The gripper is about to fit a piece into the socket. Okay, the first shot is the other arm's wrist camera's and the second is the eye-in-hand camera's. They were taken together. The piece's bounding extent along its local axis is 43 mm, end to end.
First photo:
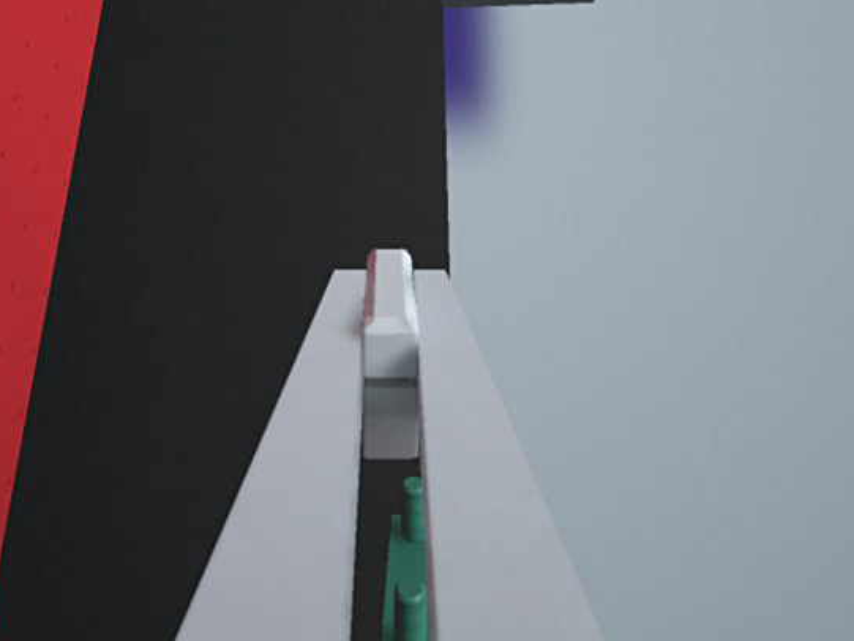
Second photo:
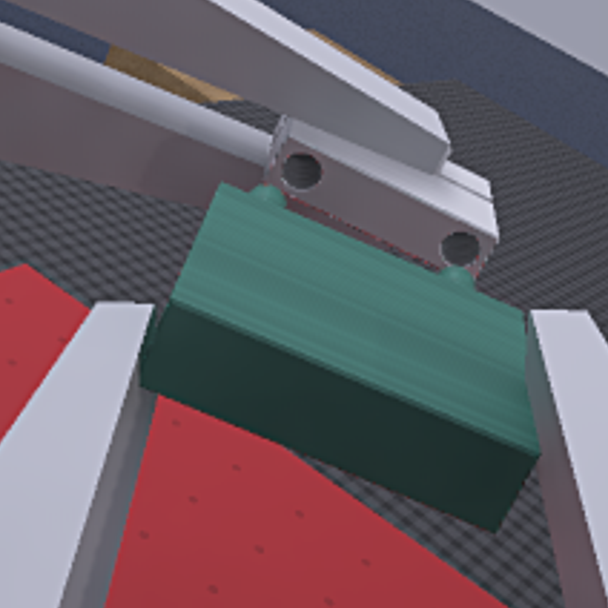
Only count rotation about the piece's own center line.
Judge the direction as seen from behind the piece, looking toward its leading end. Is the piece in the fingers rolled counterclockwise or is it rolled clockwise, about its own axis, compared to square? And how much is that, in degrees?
Clockwise, 22 degrees

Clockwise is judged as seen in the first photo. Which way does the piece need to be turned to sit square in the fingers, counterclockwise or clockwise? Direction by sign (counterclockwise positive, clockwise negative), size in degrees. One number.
-22

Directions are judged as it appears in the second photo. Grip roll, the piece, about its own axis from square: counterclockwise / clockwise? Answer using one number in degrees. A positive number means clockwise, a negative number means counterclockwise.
22
